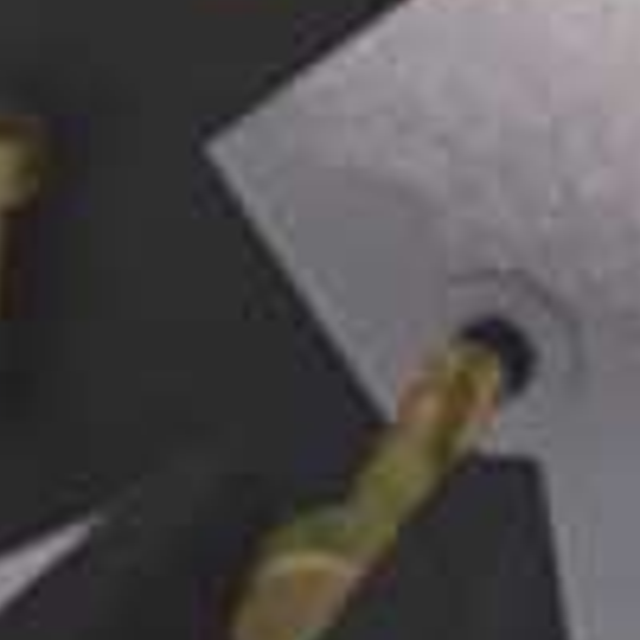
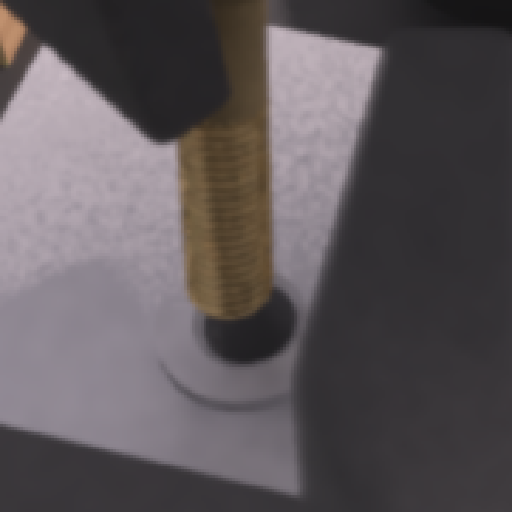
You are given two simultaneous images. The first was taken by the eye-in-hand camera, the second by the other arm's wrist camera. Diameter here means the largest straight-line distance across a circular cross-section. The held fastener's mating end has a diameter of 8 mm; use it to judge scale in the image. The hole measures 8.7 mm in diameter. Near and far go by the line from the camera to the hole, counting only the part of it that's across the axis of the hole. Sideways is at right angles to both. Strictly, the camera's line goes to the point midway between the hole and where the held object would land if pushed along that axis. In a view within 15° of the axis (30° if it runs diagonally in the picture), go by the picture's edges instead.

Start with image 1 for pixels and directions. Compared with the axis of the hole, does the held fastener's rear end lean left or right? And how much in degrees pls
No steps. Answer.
Right, 6°
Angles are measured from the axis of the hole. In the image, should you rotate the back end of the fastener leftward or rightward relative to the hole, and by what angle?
Leftward, 6°
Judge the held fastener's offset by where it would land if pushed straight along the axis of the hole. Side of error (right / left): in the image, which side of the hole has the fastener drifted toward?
Left
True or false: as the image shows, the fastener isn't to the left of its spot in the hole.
False
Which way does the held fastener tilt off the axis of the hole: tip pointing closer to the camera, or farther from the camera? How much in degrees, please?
Farther, 6°
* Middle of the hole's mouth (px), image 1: (490, 361)
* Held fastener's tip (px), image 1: (463, 378)
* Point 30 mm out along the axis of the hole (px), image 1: (375, 500)
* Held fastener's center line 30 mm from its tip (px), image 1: (390, 522)
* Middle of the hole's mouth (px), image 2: (248, 317)
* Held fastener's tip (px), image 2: (229, 285)
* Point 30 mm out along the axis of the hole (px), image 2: (200, 125)
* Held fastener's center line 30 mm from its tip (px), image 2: (219, 53)
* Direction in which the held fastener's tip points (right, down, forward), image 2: [-0.10, 0.75, 0.65]
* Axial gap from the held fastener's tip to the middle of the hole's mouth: 5.7 mm
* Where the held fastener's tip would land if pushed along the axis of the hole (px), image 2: (238, 319)
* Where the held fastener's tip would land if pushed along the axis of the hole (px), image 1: (482, 355)
